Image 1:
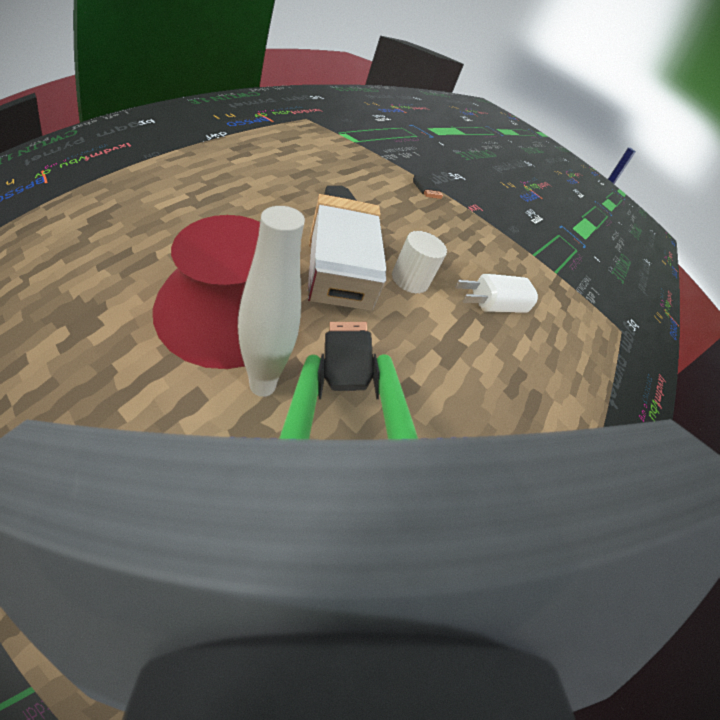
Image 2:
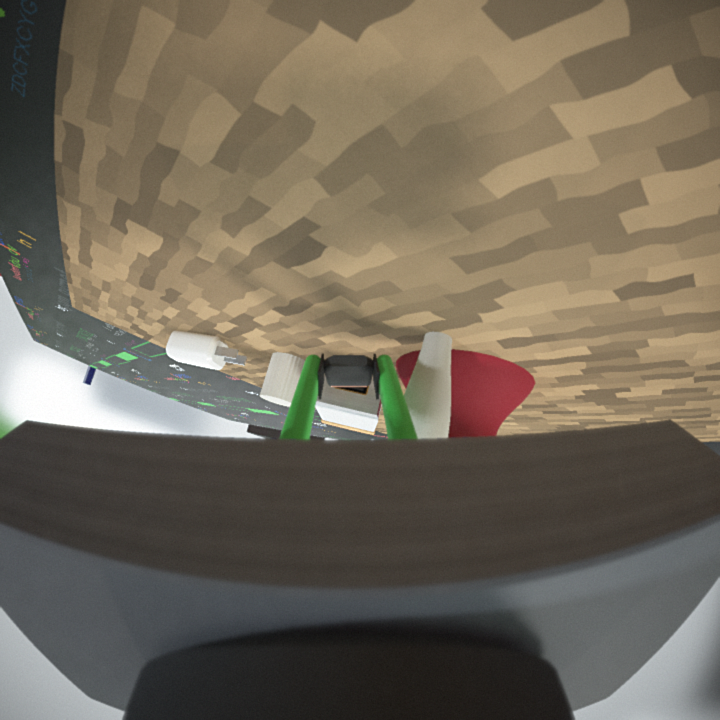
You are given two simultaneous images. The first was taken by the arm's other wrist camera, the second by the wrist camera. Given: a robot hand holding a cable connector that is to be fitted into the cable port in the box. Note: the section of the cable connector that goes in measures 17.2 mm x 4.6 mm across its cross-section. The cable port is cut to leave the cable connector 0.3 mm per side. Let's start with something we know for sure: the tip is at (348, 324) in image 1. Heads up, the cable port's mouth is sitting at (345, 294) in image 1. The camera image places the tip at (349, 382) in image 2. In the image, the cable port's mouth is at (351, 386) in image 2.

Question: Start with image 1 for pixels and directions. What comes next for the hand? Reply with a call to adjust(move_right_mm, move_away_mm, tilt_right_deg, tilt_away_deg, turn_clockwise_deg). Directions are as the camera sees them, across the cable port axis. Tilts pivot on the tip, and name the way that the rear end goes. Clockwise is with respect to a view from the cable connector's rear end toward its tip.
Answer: adjust(-0.8, 4.0, 0, -1, 14)
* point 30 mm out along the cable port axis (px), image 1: (346, 340)
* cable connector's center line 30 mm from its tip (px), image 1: (348, 380)
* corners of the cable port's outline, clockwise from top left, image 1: (329, 288), (364, 293), (361, 300), (327, 295)
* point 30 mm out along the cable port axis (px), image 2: (350, 371)
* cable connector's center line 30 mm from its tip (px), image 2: (348, 363)
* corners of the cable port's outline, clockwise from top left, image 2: (336, 378), (368, 385), (366, 394), (334, 387)
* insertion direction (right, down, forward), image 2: [0.02, 0.31, 0.95]
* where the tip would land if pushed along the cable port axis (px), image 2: (349, 393)
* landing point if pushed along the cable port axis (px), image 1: (347, 288)
